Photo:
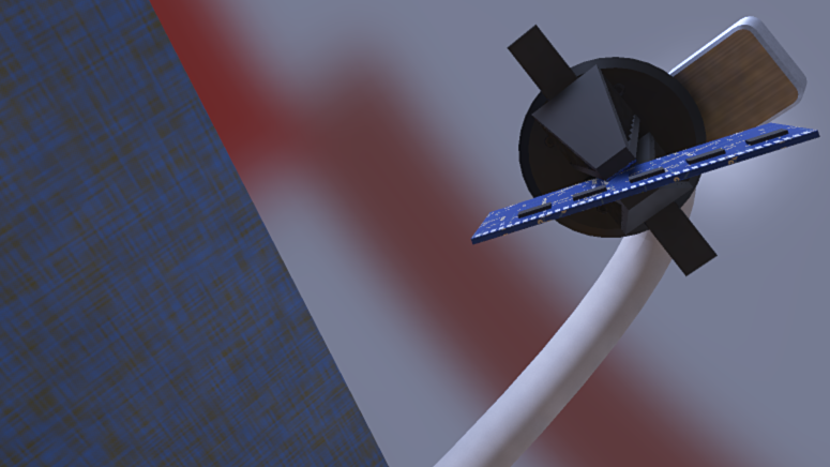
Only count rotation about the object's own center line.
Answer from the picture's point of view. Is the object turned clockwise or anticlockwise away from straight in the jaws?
clockwise

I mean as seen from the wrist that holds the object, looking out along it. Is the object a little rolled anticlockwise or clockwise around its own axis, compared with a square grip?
anticlockwise
